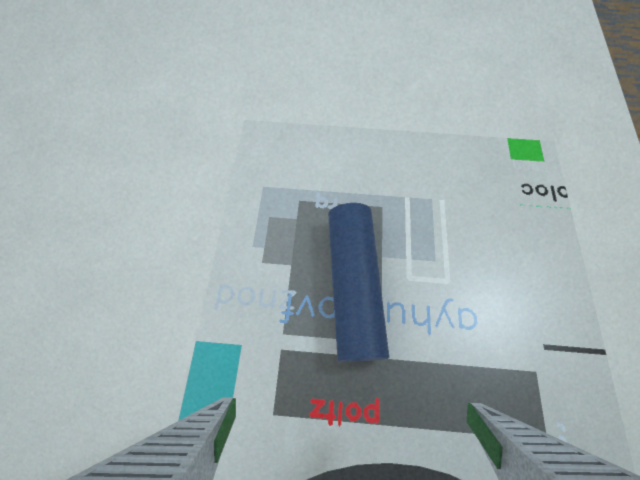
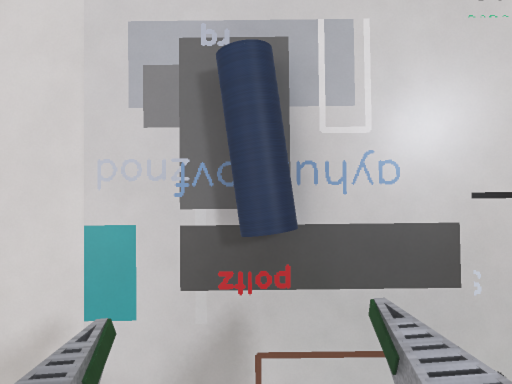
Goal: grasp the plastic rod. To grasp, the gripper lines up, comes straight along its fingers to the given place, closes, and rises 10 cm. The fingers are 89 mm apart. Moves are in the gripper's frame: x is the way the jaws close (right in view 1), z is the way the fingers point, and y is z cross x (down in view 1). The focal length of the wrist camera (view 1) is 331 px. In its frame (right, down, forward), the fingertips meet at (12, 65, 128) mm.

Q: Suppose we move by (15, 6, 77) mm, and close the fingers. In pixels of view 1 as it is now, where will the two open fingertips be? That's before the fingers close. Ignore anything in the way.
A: (292, 340) and (435, 343)

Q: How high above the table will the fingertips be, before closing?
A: 14 mm

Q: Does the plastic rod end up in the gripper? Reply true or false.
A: true
